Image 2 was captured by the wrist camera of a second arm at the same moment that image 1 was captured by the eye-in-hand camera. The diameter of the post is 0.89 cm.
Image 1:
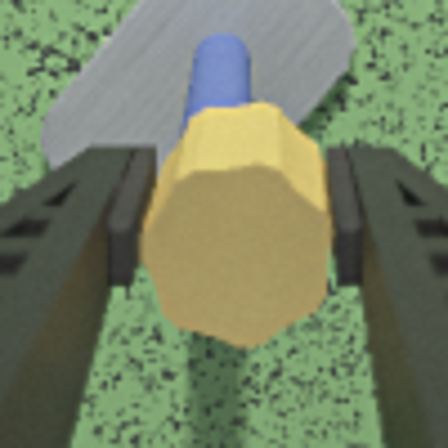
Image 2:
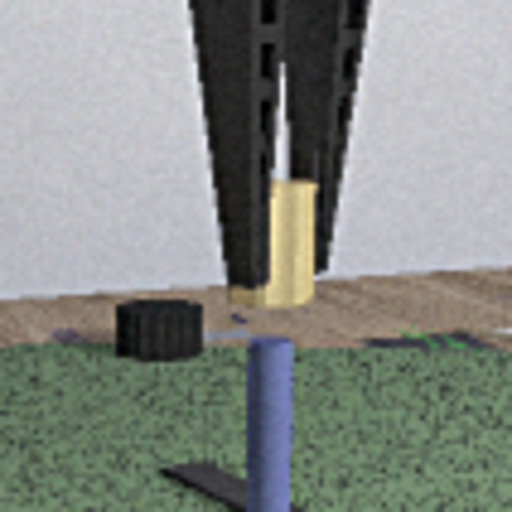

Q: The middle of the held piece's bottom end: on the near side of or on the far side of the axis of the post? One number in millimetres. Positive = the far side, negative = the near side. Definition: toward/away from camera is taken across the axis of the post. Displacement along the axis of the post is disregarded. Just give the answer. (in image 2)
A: -3.4
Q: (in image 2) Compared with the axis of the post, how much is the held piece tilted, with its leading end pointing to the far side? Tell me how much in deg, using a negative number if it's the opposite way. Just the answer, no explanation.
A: -1
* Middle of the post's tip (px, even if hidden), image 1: (215, 169)
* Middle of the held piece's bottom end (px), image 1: (243, 178)
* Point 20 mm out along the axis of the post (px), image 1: (211, 227)
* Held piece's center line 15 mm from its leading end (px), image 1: (240, 225)
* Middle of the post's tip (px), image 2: (270, 339)
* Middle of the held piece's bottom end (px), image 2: (268, 301)
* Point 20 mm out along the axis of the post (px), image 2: (271, 239)
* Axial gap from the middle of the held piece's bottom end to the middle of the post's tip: 8.4 mm
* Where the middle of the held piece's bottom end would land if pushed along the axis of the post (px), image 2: (268, 343)
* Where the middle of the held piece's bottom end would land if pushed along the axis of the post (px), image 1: (243, 157)
